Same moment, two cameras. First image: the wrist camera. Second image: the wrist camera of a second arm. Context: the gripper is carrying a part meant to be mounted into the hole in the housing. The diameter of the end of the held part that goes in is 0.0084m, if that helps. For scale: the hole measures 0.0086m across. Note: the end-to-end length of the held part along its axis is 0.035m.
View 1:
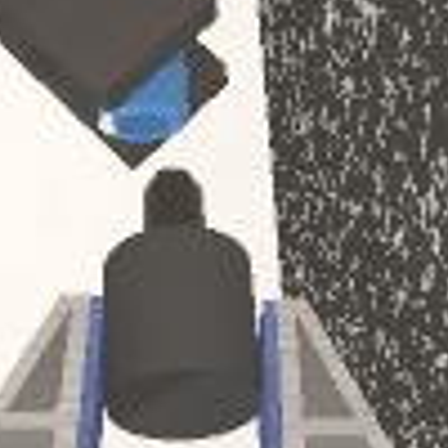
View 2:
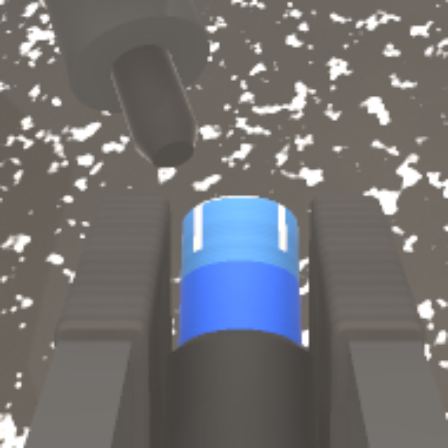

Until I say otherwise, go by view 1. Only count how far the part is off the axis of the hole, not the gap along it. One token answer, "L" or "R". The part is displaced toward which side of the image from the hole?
R
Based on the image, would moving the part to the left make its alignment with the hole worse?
No
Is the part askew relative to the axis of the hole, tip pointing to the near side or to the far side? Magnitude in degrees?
18.9° to the far side
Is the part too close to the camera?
Yes.
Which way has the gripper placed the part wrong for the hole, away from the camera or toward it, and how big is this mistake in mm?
Toward the camera, 8.8 mm.
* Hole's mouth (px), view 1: (143,125)
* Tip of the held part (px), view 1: (171,179)
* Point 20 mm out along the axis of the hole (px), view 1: (149,252)
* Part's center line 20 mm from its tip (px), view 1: (178,300)
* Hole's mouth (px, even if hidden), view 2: (240,222)
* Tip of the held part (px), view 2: (173,155)
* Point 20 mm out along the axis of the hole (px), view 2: (240,82)
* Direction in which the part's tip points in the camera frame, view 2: [0.32, 0.72, -0.62]
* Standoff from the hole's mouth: 12.1 mm
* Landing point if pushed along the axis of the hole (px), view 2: (169,241)
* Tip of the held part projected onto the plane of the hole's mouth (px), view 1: (168,100)
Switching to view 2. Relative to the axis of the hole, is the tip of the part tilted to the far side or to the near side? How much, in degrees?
2.7° to the near side
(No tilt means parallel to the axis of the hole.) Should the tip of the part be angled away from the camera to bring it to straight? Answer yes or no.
yes
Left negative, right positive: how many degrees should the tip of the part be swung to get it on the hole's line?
-18.7°
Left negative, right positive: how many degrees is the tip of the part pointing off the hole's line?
18.7°
